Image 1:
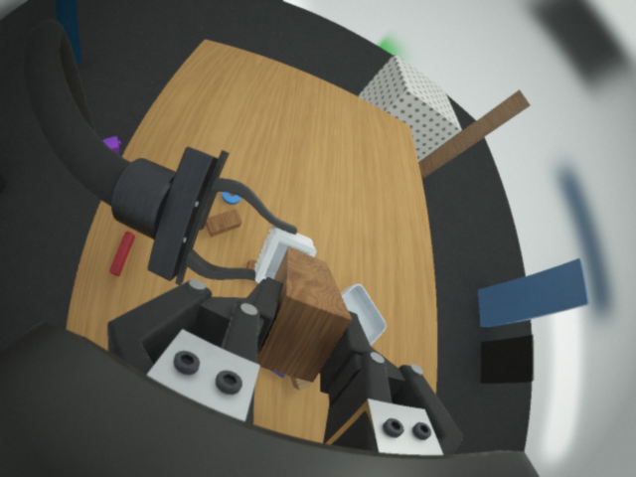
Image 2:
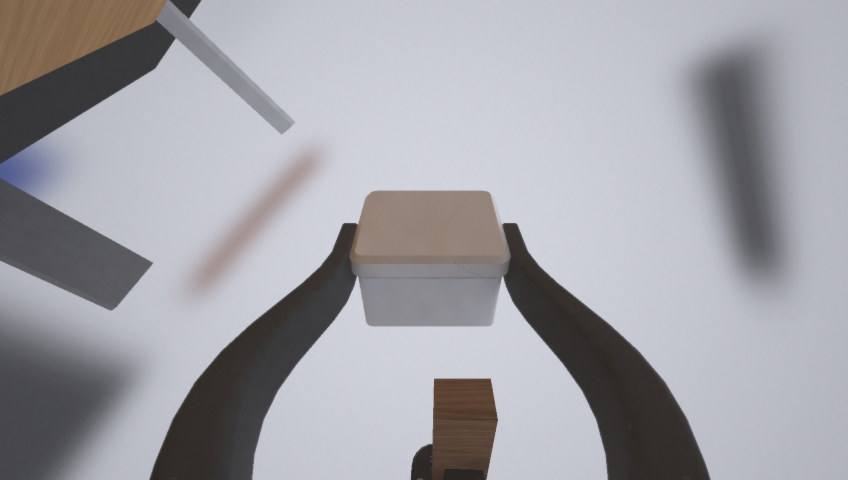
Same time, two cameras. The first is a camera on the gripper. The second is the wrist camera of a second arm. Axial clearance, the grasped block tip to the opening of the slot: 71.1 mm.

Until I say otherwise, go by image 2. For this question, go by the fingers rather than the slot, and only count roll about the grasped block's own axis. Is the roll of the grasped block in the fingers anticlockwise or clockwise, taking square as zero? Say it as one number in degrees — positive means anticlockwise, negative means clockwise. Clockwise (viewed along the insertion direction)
0

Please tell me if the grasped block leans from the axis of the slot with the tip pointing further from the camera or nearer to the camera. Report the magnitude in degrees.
Further, 6°

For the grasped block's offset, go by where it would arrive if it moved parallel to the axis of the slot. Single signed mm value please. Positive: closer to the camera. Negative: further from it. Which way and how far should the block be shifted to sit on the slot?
-6

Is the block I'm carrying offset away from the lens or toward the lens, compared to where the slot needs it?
It's offset toward the lens.

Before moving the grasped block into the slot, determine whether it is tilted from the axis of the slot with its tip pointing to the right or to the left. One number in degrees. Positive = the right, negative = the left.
0

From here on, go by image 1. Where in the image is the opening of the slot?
(285, 265)

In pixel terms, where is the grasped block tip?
(296, 278)

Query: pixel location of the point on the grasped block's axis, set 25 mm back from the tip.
(297, 297)

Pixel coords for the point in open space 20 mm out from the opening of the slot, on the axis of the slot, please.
(287, 274)

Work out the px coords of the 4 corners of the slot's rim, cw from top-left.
(279, 242), (307, 253), (291, 287), (264, 277)

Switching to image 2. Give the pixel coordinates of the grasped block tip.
(464, 397)

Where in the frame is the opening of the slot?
(430, 287)

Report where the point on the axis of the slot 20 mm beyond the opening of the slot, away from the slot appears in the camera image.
(430, 320)

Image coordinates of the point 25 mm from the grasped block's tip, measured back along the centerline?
(461, 425)

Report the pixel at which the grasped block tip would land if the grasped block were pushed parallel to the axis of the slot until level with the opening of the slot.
(475, 300)

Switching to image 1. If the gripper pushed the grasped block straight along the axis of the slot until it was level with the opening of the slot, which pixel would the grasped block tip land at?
(286, 244)
